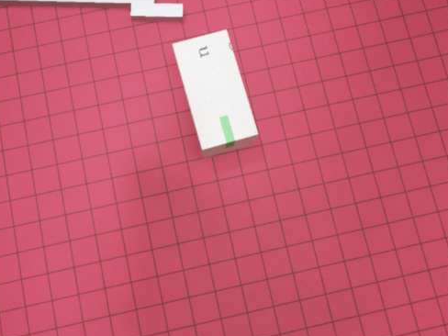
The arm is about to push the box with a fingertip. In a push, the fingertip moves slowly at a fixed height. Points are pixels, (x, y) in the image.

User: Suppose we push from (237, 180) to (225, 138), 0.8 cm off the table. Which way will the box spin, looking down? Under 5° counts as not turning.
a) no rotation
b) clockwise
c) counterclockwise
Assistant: a

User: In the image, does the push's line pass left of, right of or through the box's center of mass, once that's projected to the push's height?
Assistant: Through it

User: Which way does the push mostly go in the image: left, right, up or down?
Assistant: up
